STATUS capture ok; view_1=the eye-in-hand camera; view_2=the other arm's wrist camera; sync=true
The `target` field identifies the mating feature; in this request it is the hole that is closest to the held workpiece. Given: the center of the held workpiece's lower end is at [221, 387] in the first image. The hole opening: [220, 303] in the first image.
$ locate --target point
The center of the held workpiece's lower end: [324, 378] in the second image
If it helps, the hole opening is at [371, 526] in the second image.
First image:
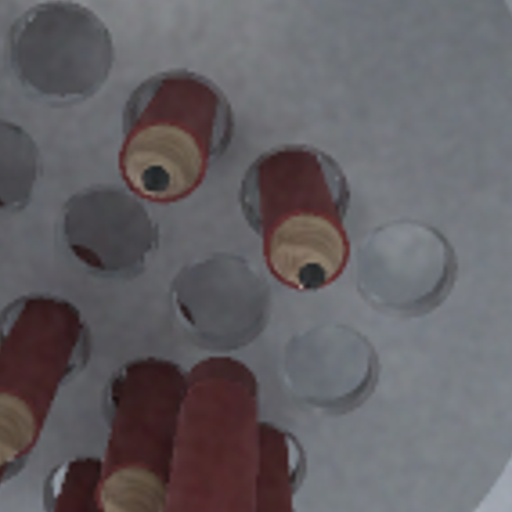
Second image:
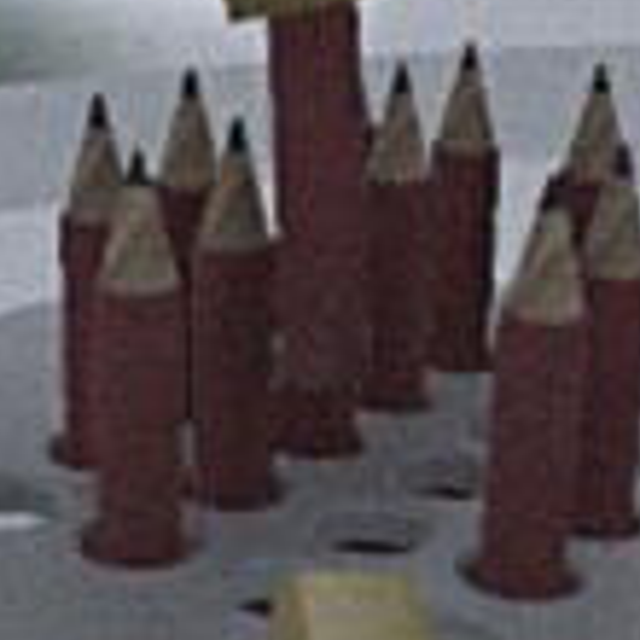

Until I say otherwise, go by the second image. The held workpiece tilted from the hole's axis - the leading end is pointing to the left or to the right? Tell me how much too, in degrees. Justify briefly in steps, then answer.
Leading end at [324, 378]
30 mm back along its center line: [317, 140]
If it were straight, that would be at [331, 141]
The difference has a component of 14.0 px to the left
At about 8.55 px/mm, that's 14.0 / 8.55 = 1.6 mm
Its tail end leans asin(1.6 / 30) = 3° that way, so its leading end points to the right
So: right, 3°
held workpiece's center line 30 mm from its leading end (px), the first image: [212, 490]
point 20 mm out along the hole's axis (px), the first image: [217, 344]
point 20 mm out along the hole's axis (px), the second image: [379, 378]
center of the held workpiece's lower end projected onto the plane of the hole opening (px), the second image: [318, 526]
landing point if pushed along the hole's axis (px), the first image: [223, 342]
